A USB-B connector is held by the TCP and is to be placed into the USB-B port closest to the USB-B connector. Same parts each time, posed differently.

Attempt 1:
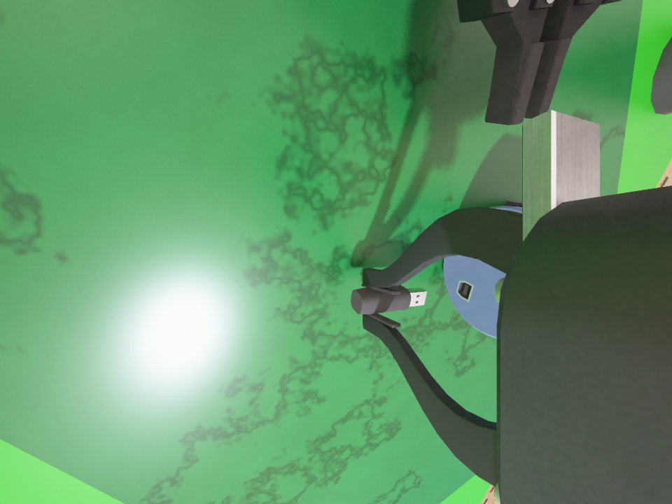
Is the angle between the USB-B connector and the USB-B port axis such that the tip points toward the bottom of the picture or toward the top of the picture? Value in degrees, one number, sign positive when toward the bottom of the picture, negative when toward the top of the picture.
-1
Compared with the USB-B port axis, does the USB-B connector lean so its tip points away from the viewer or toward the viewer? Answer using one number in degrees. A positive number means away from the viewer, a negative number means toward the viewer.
1
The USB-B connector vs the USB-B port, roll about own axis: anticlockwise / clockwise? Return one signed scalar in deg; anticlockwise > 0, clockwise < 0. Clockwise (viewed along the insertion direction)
1
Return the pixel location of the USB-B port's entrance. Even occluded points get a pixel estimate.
[464, 290]
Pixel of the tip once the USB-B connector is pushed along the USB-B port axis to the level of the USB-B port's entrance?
[462, 291]
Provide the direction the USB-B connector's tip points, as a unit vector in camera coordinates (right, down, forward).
[0.92, -0.02, 0.39]

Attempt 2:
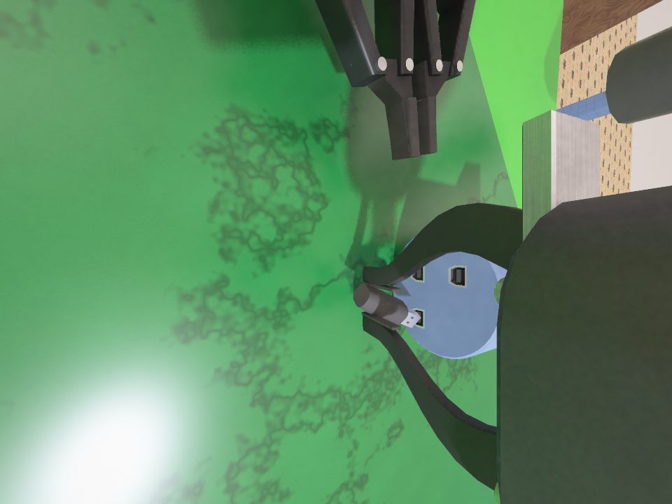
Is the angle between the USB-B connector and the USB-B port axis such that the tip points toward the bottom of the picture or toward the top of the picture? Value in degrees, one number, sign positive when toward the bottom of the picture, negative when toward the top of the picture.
22
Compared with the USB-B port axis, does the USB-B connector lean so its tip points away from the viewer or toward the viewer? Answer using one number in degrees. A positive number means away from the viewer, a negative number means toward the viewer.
11
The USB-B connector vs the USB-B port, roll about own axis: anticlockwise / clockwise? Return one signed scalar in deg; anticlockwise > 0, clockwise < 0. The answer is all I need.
-31
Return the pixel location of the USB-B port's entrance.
[417, 317]
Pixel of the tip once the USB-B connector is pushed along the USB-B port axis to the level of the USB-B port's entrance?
[421, 316]
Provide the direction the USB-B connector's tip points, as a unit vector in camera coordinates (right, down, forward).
[0.77, 0.41, 0.49]

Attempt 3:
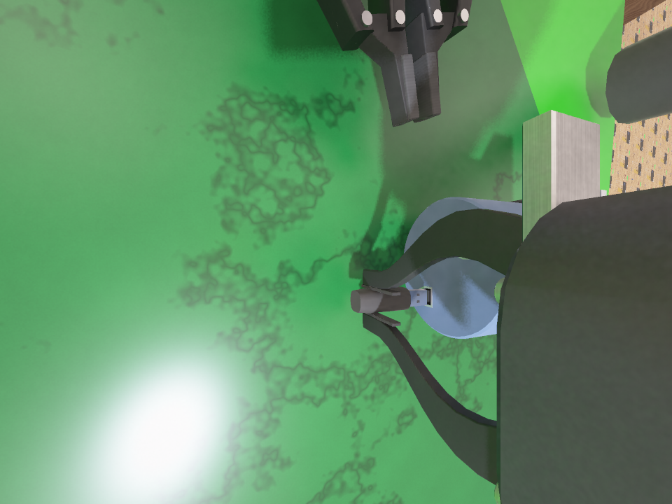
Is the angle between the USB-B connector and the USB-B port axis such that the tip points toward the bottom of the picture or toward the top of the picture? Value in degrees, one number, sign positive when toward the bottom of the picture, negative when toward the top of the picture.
0
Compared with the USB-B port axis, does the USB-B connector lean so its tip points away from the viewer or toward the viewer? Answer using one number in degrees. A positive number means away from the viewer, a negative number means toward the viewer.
0
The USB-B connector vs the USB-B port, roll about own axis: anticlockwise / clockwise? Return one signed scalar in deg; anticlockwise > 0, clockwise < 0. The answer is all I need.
0
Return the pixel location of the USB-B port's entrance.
[425, 296]
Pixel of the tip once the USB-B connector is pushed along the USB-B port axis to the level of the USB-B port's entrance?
[425, 296]
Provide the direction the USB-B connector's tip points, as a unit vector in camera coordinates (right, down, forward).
[0.94, 0.00, 0.35]

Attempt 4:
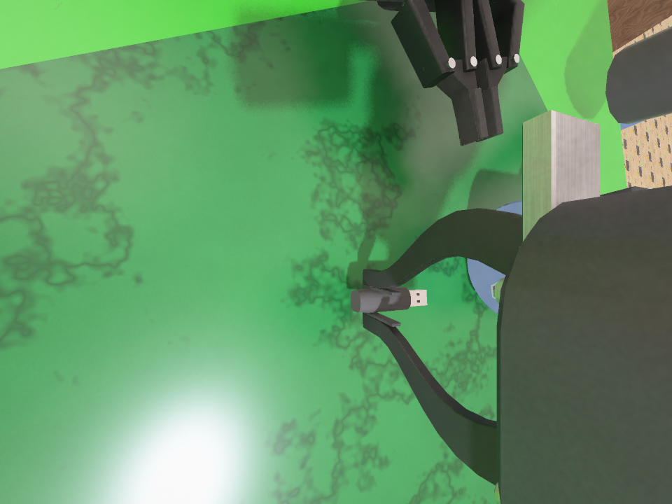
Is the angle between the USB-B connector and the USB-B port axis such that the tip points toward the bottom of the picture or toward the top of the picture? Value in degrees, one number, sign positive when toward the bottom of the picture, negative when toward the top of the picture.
1
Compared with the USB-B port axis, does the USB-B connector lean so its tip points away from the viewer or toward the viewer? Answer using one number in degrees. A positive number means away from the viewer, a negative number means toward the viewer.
0
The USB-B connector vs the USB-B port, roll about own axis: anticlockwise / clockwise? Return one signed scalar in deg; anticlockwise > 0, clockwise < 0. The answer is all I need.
-2
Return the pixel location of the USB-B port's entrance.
[499, 291]
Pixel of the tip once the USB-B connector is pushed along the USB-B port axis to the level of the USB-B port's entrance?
[492, 291]
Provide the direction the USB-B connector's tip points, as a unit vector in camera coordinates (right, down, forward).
[0.94, 0.01, 0.35]

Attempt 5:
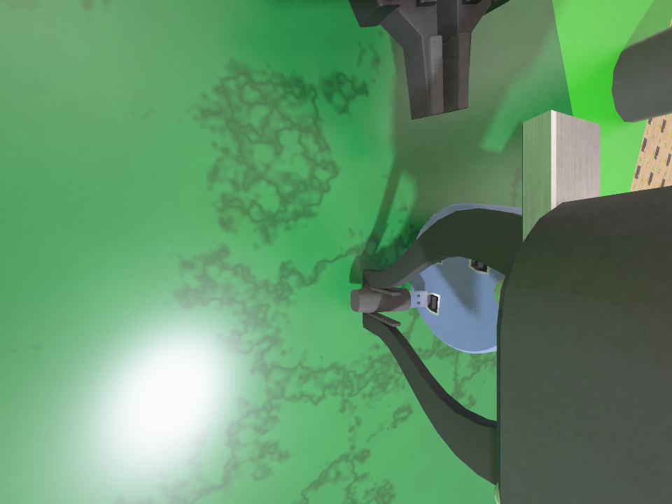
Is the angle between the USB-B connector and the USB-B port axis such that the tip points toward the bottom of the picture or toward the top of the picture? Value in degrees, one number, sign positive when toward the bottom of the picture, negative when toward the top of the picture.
2
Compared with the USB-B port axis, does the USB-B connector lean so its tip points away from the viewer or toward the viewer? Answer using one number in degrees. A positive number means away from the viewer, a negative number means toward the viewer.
-1
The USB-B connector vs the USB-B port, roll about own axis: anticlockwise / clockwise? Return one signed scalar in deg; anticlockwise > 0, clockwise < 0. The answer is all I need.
10
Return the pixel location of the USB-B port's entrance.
[432, 302]
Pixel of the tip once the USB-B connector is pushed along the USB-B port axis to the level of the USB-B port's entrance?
[426, 298]
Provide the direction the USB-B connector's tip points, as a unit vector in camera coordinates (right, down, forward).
[0.95, 0.03, 0.32]

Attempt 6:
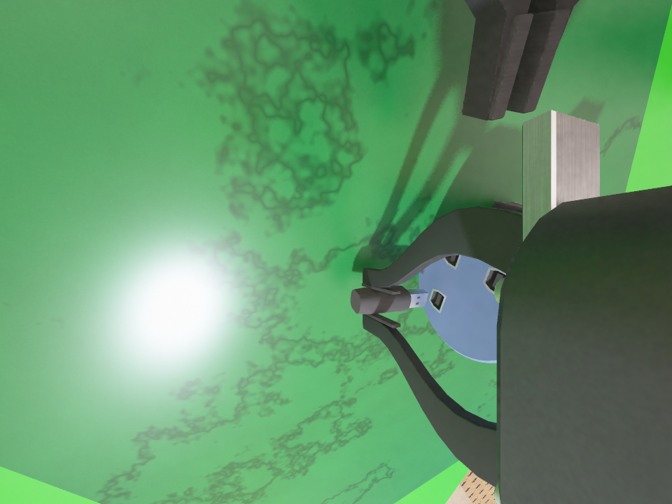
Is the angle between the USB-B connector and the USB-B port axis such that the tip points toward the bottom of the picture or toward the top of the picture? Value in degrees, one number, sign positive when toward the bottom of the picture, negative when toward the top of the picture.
0
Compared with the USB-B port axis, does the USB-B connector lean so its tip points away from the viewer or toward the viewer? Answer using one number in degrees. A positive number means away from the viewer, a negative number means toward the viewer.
0
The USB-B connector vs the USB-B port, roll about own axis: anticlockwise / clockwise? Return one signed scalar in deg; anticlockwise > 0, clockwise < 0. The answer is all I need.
4
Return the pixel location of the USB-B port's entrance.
[436, 299]
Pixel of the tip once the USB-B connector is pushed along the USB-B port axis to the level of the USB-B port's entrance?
[432, 295]
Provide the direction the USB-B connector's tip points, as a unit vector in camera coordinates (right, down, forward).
[0.94, 0.00, 0.35]

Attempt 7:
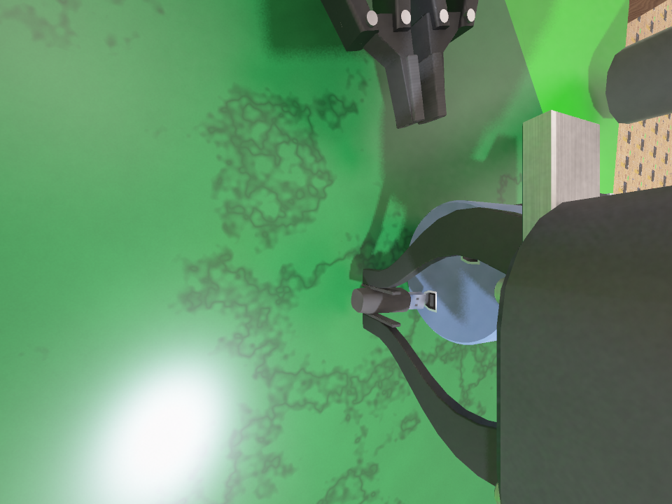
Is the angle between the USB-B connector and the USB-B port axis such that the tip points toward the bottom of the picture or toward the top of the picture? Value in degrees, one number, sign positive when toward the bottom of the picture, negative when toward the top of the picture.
2
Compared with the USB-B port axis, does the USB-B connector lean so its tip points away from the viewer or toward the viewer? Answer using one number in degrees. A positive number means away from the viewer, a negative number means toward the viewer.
5
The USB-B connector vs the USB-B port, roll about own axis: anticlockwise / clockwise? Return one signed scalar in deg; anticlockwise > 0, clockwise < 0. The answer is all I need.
-13
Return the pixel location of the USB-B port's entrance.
[430, 300]
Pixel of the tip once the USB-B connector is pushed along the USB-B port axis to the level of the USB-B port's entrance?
[424, 298]
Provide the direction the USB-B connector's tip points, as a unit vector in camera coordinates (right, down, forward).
[0.91, 0.06, 0.42]
